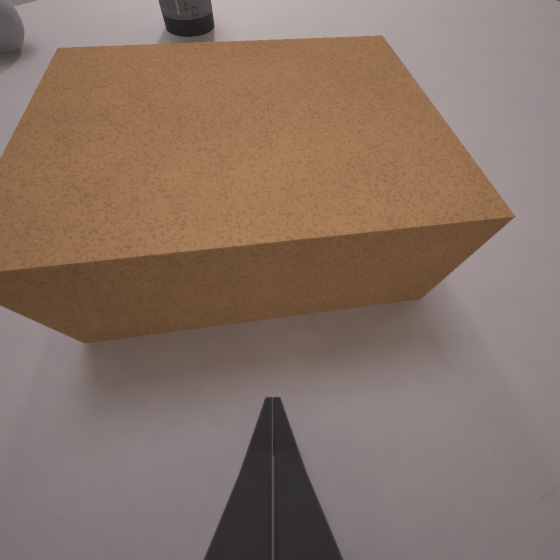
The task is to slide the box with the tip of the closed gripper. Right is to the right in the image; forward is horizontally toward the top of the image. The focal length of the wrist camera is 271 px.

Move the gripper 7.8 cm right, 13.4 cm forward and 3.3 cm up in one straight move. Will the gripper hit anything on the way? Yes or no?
Yes

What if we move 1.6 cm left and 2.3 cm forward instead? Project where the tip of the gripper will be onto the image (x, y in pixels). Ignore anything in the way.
(239, 350)

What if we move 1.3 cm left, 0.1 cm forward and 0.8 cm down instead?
(245, 403)
